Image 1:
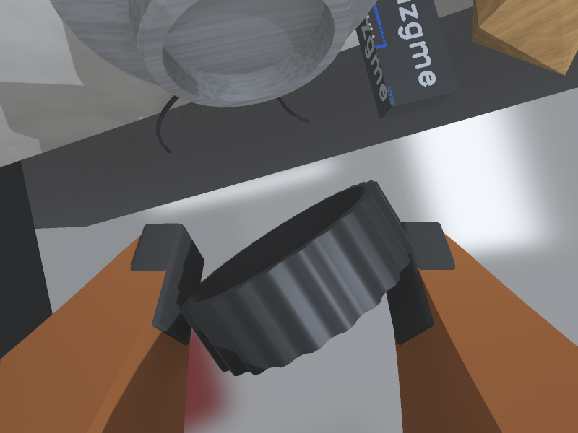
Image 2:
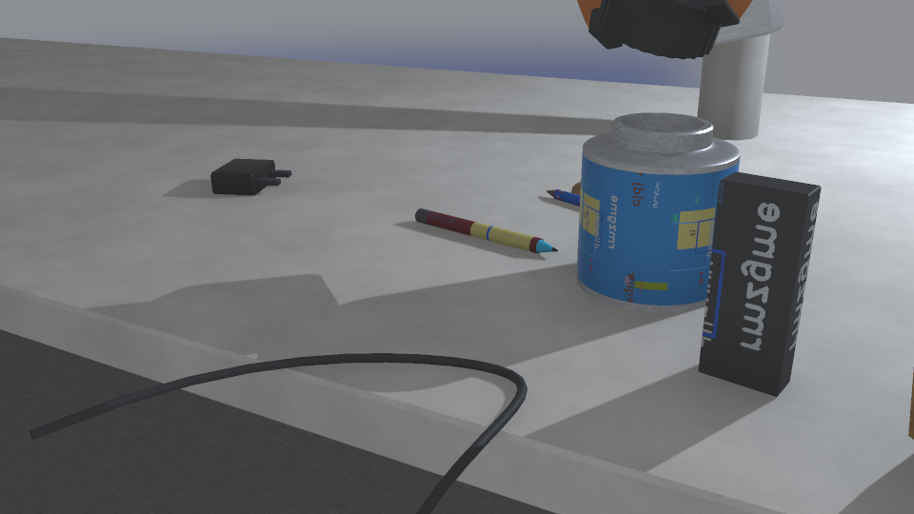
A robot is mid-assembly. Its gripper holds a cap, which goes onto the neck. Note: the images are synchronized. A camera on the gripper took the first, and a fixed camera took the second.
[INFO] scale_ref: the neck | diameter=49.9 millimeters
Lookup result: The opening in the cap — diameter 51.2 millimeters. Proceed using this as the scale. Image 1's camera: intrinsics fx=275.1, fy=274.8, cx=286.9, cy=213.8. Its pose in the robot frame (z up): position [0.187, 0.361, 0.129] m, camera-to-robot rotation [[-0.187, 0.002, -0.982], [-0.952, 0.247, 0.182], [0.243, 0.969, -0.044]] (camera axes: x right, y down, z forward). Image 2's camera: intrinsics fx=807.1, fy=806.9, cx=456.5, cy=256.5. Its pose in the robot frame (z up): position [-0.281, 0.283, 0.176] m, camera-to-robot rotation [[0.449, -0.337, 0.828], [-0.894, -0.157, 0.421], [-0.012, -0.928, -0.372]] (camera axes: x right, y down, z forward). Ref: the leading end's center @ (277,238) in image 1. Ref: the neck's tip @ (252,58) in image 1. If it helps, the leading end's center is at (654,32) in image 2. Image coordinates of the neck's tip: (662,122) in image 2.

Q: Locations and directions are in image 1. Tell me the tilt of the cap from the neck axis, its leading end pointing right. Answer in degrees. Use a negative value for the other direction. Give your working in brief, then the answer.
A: Leading end at (277,238)
10 mm back along its center line: (297,269)
If it were straight, that would be at (286,275)
The difference has a component of 12.1 px right
At about 3.82 px/mm, that's 12.1 / 3.82 = 3.2 mm
Its rear end leans asin(3.2 / 10) = 19° that way, so its leading end points left
Final answer: -19

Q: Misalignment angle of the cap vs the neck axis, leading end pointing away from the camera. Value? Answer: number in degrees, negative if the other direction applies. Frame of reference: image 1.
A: -7

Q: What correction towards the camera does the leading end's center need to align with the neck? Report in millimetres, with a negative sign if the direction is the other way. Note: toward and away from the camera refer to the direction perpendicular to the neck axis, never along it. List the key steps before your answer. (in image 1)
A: Image 1: leading end at (277,238), neck at (252,58)
Image 2: leading end at (654,32), neck at (662,122)
Let g be the gap along the axis, d the offset away from image 1's camera, and s the offset to the right in image 1
s ≈ -4.8 mm
In image 1 it looks 40.8 mm out along the axis: 0.84 g + 0.54 d + 0.02 s = 40.8
In image 2 it looks 42.3 mm out along the axis: 0.98 g - 0.19 d - 0.09 s = 42.3
Solving: g = 44.1 mm, d = 7.1 mm
Final answer: 7.1

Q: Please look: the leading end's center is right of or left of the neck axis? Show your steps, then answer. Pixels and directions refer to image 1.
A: Leading end at (277,238), neck at (252,58)
Gap along the axis ≈ 44.2 mm
Pushed straight on, it lands at (237,78)
Its miss has a component of 18.7 px left
Scale that way ≈ 3.91 px/mm
Offset = 18.7 / 3.91 = 4.8 mm
Final answer: Left
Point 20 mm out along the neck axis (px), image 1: (271,136)
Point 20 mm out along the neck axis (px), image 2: (665,82)
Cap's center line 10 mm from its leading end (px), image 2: (660,12)
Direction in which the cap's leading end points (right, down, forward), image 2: [-0.17, 0.77, 0.61]
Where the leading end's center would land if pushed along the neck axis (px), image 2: (647,123)

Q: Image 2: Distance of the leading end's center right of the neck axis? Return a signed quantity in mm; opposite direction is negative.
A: -7.2

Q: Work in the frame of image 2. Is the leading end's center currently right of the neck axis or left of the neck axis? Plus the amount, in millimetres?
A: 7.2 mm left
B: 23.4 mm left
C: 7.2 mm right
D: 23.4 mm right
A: A
